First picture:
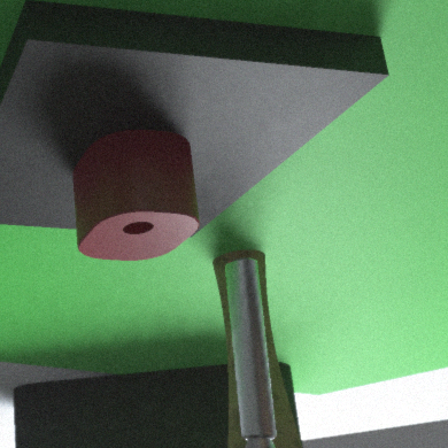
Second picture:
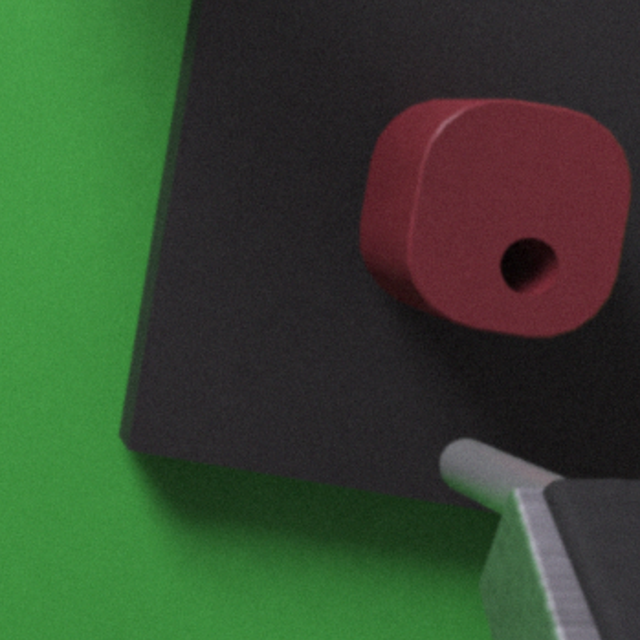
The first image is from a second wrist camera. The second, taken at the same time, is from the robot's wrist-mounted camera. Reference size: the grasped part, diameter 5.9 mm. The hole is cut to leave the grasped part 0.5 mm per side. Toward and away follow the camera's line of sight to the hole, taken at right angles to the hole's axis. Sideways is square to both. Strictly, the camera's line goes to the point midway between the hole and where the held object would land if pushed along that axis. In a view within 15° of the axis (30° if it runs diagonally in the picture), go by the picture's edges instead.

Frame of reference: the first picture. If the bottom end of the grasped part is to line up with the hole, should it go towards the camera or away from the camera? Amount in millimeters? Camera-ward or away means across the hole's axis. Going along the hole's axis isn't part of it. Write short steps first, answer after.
The first picture: leading end at (240, 261), hole at (138, 228)
The second picture: leading end at (465, 465), hole at (529, 266)
Let g be the gap along the axis, d the offset away from the first picture's camera, and s the offset to the right in the first picture
s ≈ 19.6 mm
In the first picture it looks 9.2 mm out along the axis: 0.91 g + 0.41 d - 0.03 s = 9.2
In the second picture it looks 22.9 mm across the axis (down is positive): -0.81 d + 0.59 s = 22.9
Solving: g = 17.1 mm, d = -14.0 mm
Answer: Away, 14.0 mm

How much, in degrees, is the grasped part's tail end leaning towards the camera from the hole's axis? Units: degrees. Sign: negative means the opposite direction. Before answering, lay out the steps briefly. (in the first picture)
If it were straight, the grasped part would be seen about 69° from end-on
It's seen about 72° from end-on
Its tail end leans 72 - 69 = 3° away from the camera, so its leading end points towards the camera
Answer: -3

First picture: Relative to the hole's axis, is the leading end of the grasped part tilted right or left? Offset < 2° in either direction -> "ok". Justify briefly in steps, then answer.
Leading end at (240, 261)
30 mm back along its center line: (256, 411)
If it were straight, that would be at (261, 410)
The difference has a component of 4.4 px left
At about 5.92 px/mm, that's 4.4 / 5.92 = 0.7 mm
Its tail end leans asin(0.7 / 30) = 1° that way, so its leading end points right
Answer: ok
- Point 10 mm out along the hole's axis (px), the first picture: (141, 267)
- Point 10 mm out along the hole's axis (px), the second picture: (563, 275)
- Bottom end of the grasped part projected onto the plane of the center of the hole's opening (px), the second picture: (416, 432)
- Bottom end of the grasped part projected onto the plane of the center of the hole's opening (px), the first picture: (230, 185)
